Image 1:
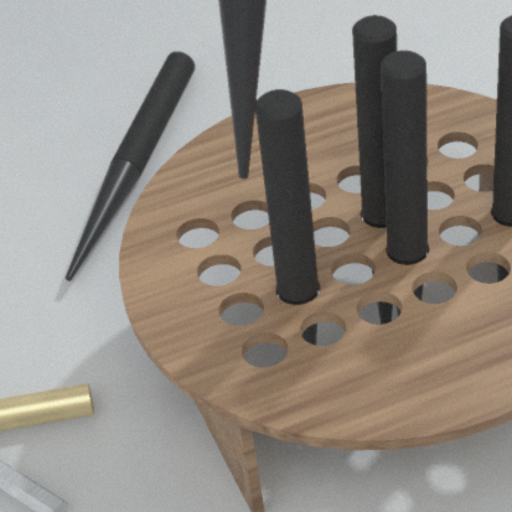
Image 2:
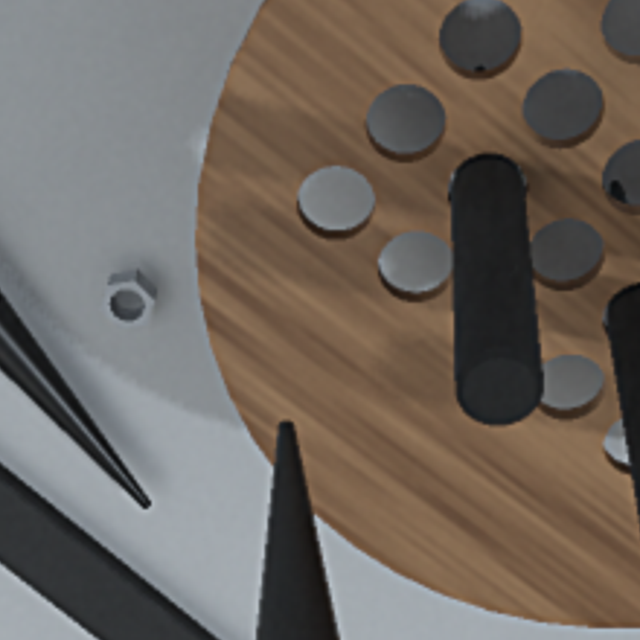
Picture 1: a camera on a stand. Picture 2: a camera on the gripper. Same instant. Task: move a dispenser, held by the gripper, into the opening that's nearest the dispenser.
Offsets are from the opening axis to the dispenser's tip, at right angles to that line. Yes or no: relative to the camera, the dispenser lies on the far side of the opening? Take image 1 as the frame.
No
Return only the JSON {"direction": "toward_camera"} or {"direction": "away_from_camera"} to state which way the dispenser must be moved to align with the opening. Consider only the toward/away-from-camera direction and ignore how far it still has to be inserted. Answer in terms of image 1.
{"direction": "away_from_camera"}
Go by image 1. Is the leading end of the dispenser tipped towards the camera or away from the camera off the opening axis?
Towards
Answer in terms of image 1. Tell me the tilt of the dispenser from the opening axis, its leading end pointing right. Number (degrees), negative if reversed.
-6
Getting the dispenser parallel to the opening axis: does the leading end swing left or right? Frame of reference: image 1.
Right
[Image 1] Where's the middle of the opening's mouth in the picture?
x=264, y=350
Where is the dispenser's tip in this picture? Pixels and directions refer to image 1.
x=243, y=176
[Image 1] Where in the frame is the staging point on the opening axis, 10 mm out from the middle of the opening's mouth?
x=261, y=324
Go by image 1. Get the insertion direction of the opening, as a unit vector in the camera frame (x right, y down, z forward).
[0.02, 0.66, 0.75]
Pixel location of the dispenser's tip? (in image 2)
x=286, y=427
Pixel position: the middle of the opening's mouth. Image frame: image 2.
x=335, y=203
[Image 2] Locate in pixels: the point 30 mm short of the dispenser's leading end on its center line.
x=293, y=567
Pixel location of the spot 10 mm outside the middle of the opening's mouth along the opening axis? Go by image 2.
x=333, y=230
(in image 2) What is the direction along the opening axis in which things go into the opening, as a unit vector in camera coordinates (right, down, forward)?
[0.09, -0.61, 0.79]
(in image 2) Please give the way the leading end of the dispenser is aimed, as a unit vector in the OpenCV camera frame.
[-0.01, -0.65, 0.76]
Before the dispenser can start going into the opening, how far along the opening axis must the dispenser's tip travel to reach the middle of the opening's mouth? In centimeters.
6.5 cm
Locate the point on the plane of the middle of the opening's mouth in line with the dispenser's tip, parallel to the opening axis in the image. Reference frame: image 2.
x=312, y=223
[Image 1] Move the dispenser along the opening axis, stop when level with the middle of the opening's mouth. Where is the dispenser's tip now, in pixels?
x=269, y=363
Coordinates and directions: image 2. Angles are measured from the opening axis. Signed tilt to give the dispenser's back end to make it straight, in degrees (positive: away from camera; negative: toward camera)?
-3°
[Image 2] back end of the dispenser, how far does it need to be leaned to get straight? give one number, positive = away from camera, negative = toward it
-3°
